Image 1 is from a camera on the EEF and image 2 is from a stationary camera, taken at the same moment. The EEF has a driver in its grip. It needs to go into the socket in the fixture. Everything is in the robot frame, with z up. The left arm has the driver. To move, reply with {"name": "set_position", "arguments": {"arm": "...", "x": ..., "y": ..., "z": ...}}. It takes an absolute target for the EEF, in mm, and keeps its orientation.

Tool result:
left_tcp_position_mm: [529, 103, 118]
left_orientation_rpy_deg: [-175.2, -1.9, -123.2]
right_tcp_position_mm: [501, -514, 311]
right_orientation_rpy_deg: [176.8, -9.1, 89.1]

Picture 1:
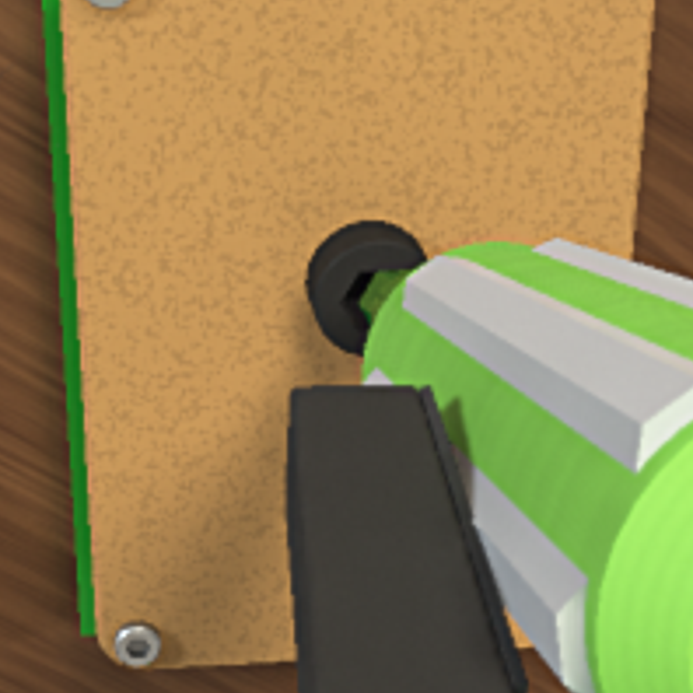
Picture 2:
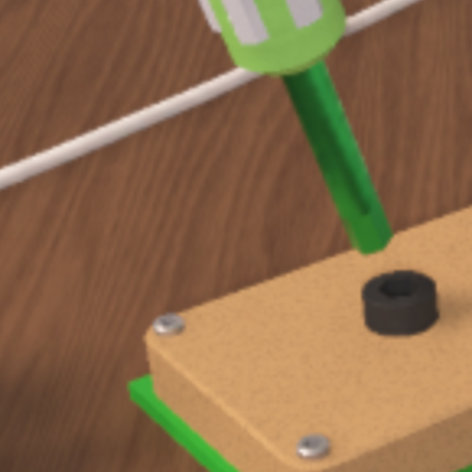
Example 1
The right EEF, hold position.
{"name": "set_position", "arguments": {"arm": "right", "x": 501, "y": -514, "z": 311}}
